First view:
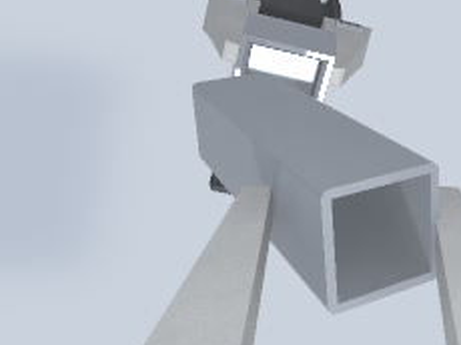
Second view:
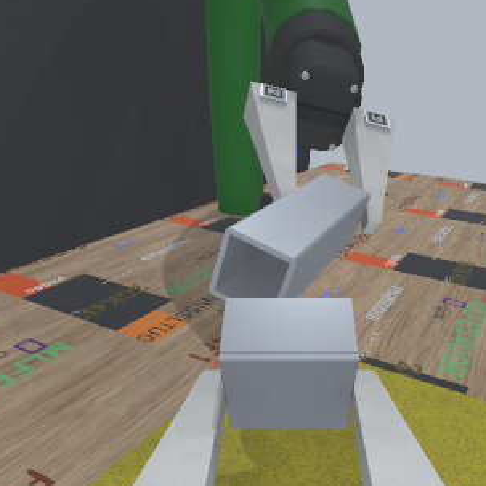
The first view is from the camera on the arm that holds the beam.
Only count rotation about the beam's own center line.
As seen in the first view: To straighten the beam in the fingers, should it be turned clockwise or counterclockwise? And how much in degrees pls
Clockwise, 4°

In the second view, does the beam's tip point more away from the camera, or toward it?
Toward

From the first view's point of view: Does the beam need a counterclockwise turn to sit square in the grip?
No
